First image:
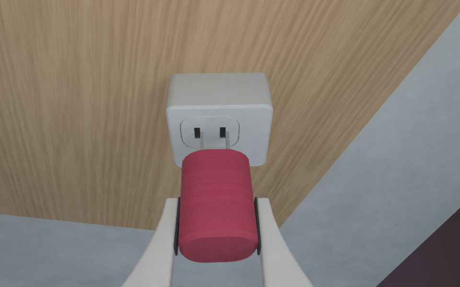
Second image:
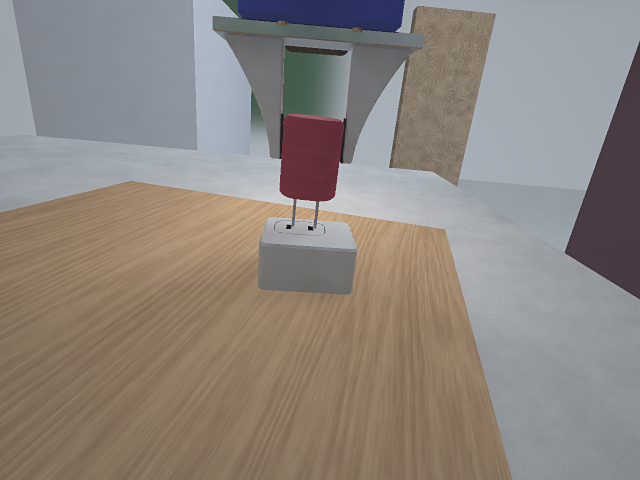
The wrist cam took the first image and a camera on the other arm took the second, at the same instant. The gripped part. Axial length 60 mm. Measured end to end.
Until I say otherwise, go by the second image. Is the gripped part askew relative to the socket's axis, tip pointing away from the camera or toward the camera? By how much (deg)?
Away, 2 deg
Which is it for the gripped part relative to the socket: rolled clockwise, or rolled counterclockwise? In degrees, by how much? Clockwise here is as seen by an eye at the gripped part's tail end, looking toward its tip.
Clockwise, 1 deg
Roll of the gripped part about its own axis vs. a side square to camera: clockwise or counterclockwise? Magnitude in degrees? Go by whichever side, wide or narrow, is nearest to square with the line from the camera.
Counterclockwise, 1 deg
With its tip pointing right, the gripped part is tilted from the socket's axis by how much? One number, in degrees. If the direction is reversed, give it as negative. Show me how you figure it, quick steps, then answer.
Tip at (304, 225)
50 mm back along its center line: (312, 136)
If it were straight, that would be at (310, 136)
The difference has a component of 1.9 px right
At about 1.9 px/mm, that's 1.9 / 1.9 = 1.0 mm
Its tail end leans asin(1.0 / 50) = 1° that way, so its tip points left
Answer: -1
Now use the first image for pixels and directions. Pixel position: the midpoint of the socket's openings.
(210, 132)
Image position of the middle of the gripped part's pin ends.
(214, 135)
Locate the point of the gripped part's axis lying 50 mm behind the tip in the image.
(217, 227)
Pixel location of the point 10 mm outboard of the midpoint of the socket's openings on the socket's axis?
(209, 147)
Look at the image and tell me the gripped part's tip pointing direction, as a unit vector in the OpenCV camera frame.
[-0.05, -0.77, 0.64]
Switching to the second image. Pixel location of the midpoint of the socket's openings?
(299, 227)
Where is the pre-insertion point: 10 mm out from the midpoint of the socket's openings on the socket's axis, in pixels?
(301, 211)
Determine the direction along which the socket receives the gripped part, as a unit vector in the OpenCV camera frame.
[-0.09, 0.93, 0.35]
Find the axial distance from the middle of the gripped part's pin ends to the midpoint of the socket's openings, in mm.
1.5 mm
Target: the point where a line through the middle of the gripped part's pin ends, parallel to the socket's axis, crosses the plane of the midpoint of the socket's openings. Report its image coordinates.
(303, 228)
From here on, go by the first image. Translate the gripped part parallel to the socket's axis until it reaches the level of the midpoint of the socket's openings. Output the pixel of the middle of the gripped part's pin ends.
(214, 133)
